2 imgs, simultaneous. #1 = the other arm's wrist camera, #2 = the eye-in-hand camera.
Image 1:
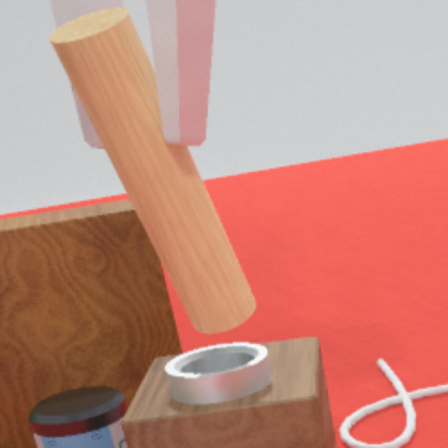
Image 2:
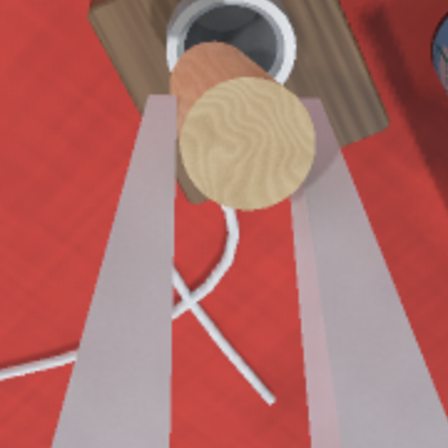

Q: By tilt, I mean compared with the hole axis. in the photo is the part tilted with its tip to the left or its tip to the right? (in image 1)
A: right

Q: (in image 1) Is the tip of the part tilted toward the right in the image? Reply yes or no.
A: yes

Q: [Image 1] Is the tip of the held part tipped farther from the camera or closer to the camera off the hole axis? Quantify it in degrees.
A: 15.5° farther

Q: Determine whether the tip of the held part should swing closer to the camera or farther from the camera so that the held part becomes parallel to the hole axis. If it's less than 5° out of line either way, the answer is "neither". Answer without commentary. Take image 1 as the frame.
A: closer

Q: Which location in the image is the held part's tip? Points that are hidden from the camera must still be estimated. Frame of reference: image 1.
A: (224, 313)

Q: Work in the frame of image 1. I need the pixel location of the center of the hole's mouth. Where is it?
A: (216, 359)

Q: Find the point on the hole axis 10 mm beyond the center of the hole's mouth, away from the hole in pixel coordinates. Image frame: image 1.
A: (208, 324)

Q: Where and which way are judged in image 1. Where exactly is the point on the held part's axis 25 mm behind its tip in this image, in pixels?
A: (186, 232)

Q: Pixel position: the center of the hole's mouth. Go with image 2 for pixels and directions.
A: (230, 51)

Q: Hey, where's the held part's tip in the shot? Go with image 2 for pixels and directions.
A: (213, 84)

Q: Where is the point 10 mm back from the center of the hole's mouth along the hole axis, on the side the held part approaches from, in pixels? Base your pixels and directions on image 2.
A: (233, 70)

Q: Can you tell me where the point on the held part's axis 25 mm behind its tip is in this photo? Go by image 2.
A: (221, 98)

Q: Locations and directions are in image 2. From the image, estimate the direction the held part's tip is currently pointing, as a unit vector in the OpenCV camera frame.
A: [0.03, -0.12, 0.99]

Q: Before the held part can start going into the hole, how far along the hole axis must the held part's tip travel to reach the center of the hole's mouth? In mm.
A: 12.4 mm

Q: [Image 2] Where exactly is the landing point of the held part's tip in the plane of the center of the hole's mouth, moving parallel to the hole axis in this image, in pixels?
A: (211, 60)

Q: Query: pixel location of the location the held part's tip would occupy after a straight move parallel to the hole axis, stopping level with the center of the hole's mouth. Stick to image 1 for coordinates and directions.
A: (233, 356)

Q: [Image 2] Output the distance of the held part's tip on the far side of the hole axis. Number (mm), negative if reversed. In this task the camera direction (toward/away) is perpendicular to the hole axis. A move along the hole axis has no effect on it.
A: 1.6

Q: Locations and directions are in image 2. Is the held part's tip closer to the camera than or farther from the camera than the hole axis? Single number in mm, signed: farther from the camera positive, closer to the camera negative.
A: 1.6
